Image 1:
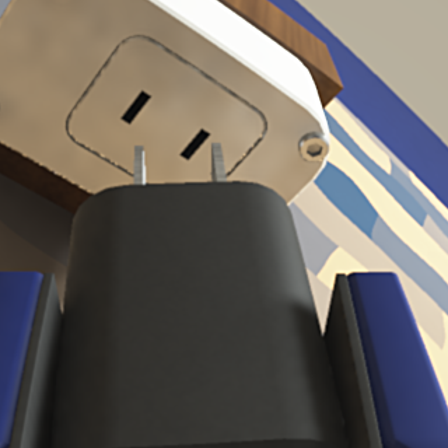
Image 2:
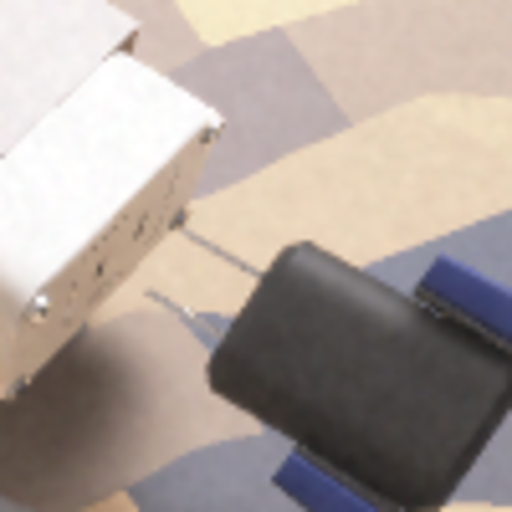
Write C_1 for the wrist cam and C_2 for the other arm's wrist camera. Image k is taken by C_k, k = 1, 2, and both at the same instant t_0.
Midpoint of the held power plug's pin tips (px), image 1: (177, 158)
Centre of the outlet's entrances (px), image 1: (165, 126)
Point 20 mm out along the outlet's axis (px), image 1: (159, 188)
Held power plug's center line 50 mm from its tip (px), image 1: (195, 404)
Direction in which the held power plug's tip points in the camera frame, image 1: [-0.09, -0.70, 0.70]
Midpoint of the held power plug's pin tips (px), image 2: (165, 261)
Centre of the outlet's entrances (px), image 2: (120, 246)
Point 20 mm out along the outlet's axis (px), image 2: (209, 307)
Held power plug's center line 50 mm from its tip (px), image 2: (409, 404)
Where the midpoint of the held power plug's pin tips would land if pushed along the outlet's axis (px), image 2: (130, 237)
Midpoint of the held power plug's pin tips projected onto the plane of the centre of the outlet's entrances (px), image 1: (179, 135)

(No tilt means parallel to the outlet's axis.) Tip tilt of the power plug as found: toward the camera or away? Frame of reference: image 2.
As found, the tip is tilted 2° toward the camera.

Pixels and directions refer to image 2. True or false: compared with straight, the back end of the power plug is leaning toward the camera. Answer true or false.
false

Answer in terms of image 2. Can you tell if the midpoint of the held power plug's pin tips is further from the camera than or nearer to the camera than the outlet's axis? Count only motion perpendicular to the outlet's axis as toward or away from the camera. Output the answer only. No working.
Further

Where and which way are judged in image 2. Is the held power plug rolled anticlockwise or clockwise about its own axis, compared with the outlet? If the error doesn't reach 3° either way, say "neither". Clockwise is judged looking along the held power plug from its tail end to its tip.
Anticlockwise
